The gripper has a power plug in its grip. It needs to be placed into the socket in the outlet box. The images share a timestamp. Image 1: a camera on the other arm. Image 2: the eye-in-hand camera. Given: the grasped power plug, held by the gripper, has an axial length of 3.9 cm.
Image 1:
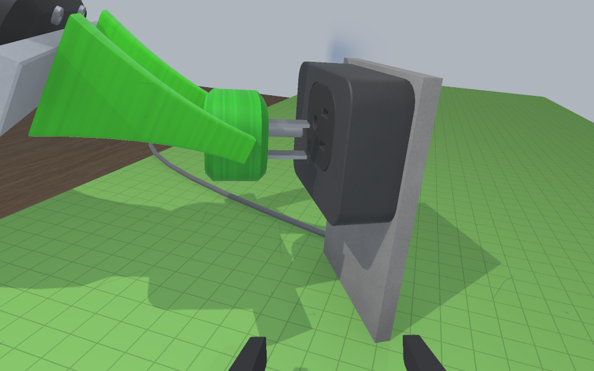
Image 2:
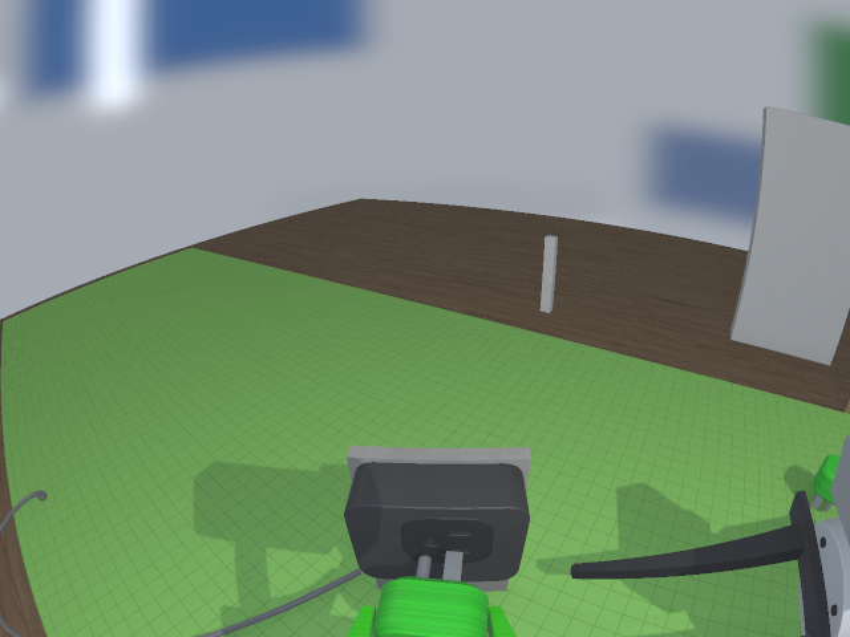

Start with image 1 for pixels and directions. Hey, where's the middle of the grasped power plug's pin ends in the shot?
(304, 135)
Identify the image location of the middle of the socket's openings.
(319, 126)
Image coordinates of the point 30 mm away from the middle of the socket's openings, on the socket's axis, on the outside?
(243, 125)
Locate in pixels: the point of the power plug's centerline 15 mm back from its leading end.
(268, 134)
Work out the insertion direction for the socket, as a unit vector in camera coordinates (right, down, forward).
[0.96, -0.03, 0.26]
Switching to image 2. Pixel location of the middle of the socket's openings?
(447, 542)
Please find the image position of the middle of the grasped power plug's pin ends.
(440, 559)
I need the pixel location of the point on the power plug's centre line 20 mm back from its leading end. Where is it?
(434, 603)
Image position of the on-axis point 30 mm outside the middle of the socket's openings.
(444, 610)
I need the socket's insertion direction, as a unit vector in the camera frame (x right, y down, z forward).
[0.05, -0.42, 0.91]
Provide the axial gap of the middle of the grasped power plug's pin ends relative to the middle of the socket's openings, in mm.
5
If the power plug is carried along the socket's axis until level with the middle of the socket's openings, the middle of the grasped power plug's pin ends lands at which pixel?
(441, 549)
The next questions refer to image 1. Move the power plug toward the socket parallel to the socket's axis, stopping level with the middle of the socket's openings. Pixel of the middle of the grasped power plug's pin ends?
(316, 135)
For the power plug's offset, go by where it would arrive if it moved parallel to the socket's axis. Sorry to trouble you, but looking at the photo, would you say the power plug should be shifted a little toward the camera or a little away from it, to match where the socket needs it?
toward
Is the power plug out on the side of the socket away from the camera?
Yes
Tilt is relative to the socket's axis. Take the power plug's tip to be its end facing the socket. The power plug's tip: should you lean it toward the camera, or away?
away
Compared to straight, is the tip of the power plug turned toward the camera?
Yes
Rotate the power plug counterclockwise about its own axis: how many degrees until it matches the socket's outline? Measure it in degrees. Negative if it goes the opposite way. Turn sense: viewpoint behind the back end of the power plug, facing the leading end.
2
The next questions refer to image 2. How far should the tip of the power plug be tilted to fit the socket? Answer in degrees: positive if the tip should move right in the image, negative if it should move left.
-4°
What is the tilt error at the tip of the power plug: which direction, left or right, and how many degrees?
Right, 4°
